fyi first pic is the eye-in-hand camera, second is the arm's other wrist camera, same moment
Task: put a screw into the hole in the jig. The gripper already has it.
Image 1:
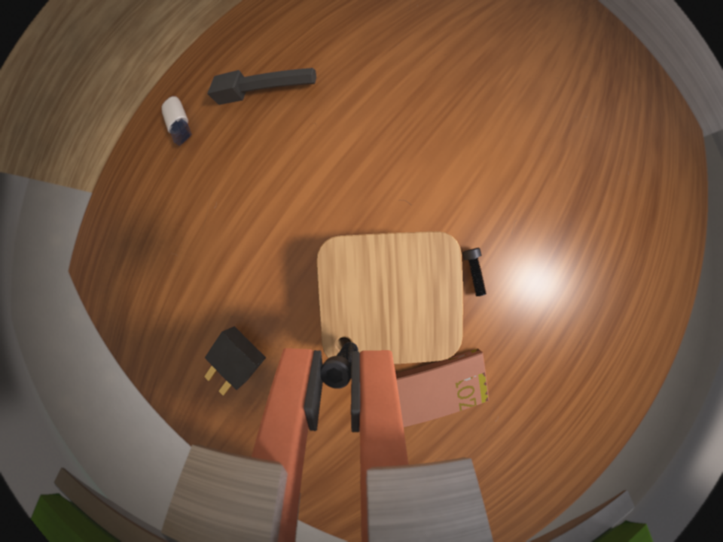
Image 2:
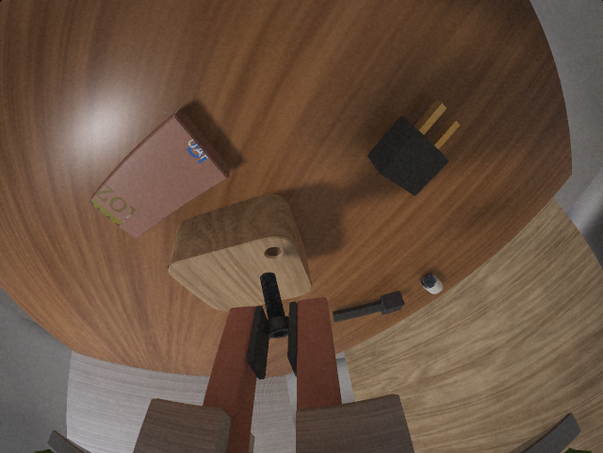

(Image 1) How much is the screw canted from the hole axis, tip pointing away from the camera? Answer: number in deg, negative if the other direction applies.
-4
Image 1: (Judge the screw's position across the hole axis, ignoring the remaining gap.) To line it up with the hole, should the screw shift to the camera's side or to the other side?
the other side
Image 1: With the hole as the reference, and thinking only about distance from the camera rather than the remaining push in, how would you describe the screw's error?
Closer to the camera than the target
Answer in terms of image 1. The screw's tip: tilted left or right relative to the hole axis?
Right
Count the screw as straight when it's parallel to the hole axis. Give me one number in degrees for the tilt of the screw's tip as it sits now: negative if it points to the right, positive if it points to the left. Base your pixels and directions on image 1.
-5°
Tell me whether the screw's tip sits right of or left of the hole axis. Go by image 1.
Right
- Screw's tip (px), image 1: [350, 349]
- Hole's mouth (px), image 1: [344, 344]
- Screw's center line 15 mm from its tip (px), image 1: [340, 365]
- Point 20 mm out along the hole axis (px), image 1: [336, 362]
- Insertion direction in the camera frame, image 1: [0.06, -0.02, 1.00]
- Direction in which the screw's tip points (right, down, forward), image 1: [0.16, -0.05, 0.99]
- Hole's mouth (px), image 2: [273, 253]
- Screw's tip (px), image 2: [267, 276]
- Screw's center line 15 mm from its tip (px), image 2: [275, 312]
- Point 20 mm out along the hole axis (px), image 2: [279, 300]
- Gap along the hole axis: 0.0090 m
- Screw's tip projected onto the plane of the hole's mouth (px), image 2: [265, 256]
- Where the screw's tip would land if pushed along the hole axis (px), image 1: [352, 342]
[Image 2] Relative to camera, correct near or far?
Near
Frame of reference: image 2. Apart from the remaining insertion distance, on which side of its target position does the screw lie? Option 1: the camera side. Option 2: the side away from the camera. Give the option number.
2
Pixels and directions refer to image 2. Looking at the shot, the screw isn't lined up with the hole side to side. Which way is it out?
Left
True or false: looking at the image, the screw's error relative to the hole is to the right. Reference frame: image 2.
False
